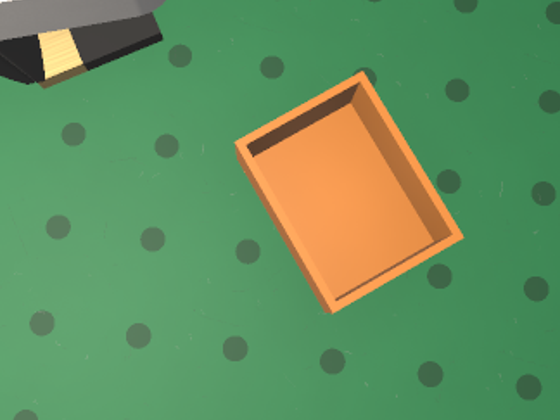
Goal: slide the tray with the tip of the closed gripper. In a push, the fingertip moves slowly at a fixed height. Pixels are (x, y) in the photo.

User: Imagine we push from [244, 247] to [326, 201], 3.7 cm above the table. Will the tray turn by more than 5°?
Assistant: No
